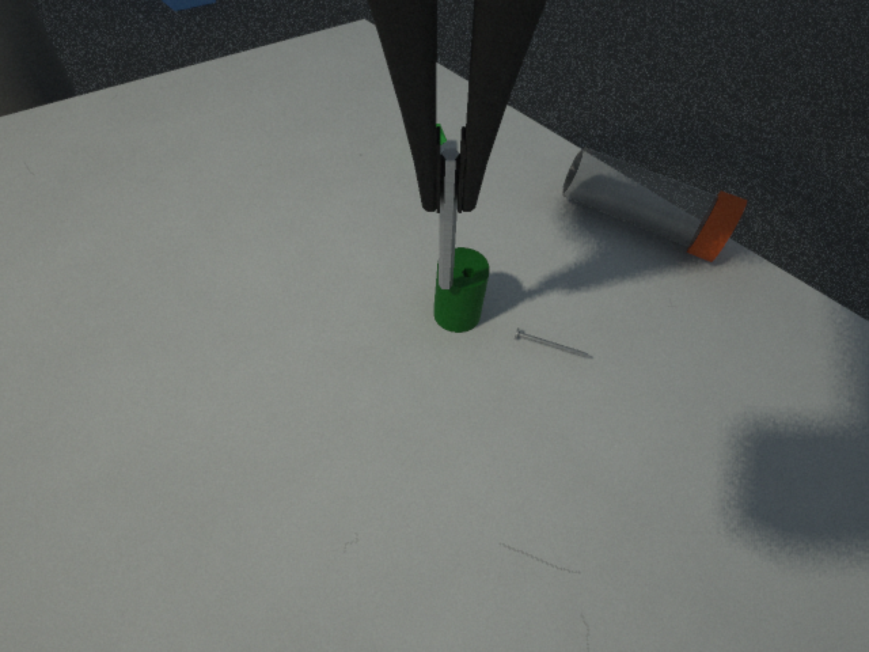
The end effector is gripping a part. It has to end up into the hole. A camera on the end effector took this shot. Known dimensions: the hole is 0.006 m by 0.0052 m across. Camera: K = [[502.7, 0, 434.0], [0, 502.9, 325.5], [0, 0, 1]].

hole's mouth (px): (468, 272)
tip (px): (445, 284)
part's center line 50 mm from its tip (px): (448, 195)
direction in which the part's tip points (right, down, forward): [0.00, 0.47, 0.88]
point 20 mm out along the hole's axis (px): (474, 235)
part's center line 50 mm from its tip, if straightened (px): (457, 176)
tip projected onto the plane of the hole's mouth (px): (445, 287)

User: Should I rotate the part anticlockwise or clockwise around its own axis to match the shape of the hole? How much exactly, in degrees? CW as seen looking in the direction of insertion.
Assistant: Can't tell exactly from this view: somewhere between 13° clockwise and 20° anticlockwise. A closer look or another angle would help.

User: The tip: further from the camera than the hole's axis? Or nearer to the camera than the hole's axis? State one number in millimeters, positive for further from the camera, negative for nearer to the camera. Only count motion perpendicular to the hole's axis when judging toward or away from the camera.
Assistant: -9.8

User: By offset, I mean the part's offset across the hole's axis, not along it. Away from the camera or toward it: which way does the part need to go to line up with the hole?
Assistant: away

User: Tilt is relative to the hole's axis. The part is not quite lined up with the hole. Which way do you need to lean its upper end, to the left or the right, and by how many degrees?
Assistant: To the right, 2°

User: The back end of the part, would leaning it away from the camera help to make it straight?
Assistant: Yes

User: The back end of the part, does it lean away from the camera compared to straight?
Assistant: No
